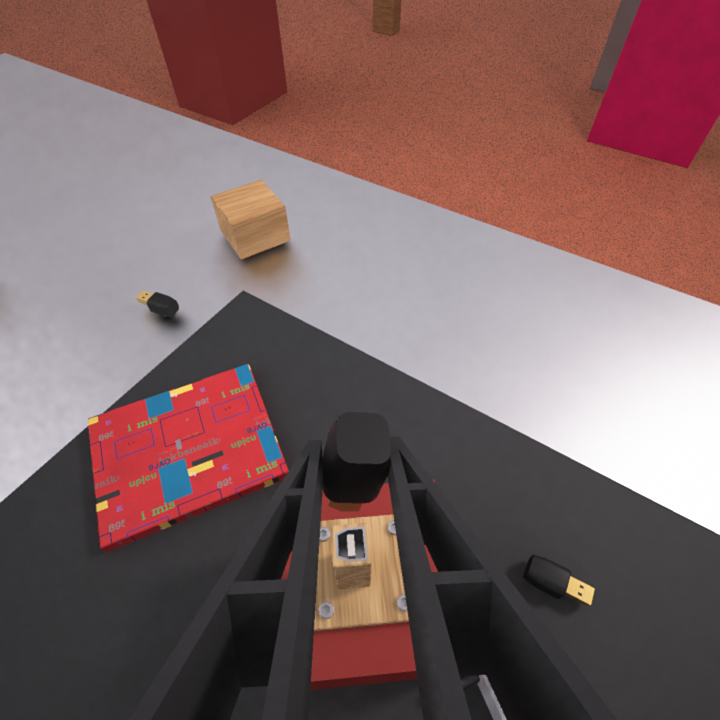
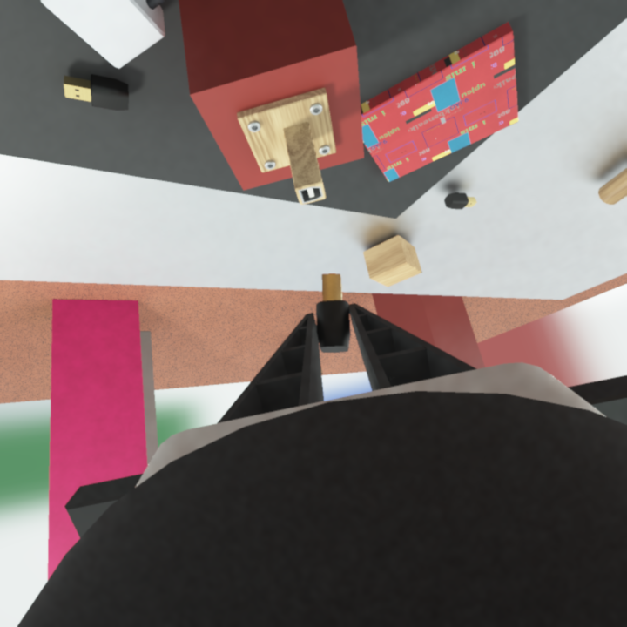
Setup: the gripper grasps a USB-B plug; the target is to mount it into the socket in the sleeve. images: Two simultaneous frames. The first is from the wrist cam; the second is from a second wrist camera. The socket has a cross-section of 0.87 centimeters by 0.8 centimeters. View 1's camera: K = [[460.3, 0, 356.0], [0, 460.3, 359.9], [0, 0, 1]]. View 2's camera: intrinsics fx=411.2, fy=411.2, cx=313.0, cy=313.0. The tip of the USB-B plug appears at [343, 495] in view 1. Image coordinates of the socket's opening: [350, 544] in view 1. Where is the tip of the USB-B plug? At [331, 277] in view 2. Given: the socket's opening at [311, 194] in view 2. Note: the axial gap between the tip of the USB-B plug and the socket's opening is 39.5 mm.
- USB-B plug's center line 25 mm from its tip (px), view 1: [359, 448]
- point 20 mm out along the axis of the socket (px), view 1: [349, 523]
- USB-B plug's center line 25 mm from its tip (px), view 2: [334, 337]
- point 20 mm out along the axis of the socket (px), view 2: [320, 234]
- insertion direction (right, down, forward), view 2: [-0.19, -0.93, 0.32]
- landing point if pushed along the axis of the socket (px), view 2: [313, 194]
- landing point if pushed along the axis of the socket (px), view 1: [347, 542]

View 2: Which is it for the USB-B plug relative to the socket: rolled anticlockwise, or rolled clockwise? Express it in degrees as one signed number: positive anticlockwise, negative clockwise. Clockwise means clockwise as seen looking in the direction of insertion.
-2

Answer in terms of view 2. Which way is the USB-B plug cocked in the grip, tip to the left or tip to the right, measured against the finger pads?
right

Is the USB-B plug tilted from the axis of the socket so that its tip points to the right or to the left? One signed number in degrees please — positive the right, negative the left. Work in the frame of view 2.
10

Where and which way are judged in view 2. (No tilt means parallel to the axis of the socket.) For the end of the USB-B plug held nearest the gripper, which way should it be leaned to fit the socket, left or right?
right

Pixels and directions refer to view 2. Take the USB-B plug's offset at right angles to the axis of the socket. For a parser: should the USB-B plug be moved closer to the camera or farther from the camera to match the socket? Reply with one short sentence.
It should be moved closer to the camera.

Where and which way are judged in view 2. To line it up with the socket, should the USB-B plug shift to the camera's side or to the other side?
the camera's side
